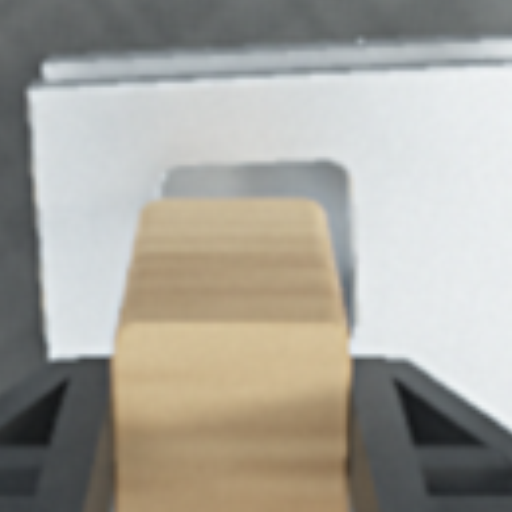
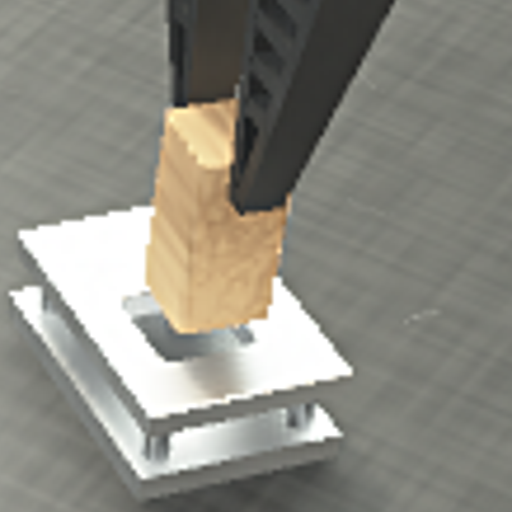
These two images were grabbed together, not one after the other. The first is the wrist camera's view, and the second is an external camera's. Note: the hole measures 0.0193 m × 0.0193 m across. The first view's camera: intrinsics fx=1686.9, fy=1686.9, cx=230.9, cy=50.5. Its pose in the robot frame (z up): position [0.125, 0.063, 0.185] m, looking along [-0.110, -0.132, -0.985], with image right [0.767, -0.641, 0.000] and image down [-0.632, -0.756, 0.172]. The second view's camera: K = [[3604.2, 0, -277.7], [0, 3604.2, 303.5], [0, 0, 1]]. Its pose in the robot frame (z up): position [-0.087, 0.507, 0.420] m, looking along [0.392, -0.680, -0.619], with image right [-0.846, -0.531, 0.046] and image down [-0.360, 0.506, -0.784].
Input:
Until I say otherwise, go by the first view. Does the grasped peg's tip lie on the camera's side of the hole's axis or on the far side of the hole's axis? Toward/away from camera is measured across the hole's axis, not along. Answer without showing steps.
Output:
Far side

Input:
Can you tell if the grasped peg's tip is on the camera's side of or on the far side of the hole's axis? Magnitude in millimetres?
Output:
Far side, 1.0 mm

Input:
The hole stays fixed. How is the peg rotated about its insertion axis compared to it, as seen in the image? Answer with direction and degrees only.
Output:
clockwise 3 degrees

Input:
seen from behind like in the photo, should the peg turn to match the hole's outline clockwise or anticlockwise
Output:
anticlockwise
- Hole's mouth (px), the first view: (258, 257)
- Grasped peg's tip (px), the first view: (231, 288)
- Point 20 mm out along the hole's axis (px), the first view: (262, 322)
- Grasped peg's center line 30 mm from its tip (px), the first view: (231, 405)
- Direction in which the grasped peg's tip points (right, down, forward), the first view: [0.00, -0.17, 0.99]
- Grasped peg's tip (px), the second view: (204, 298)
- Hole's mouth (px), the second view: (188, 320)
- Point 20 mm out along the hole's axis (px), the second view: (202, 231)
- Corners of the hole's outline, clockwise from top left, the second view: (116, 298), (211, 278), (261, 342), (164, 362)
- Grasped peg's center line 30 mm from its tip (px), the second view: (227, 162)
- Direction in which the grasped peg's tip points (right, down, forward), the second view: [-0.05, 0.78, 0.62]
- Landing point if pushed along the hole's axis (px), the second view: (199, 328)
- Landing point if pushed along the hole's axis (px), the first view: (231, 267)
